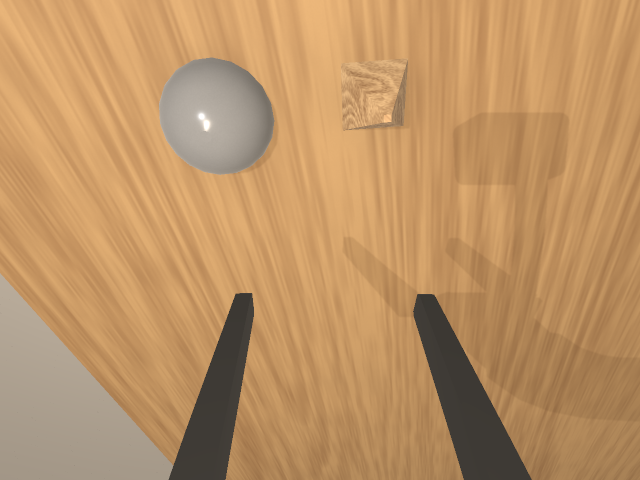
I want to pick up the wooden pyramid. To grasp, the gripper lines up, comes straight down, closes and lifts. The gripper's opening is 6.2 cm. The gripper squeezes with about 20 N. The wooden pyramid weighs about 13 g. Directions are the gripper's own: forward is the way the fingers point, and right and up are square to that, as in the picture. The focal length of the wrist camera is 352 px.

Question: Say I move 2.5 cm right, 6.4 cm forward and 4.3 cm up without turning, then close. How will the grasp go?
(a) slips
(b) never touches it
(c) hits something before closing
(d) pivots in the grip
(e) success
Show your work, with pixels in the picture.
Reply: Open fingertips: (318, 136) and (450, 138)
Their height above the table: 5.1 cm
Way in: clear.
Between the pads: nothing. They close 0.6 cm short of it.
Answer: b

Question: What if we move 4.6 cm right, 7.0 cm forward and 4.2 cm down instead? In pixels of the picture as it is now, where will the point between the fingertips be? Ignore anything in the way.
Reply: (398, 271)

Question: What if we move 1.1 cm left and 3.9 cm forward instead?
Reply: (306, 243)

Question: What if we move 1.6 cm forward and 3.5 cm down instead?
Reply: (329, 331)

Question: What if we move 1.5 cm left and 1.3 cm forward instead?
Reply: (296, 280)
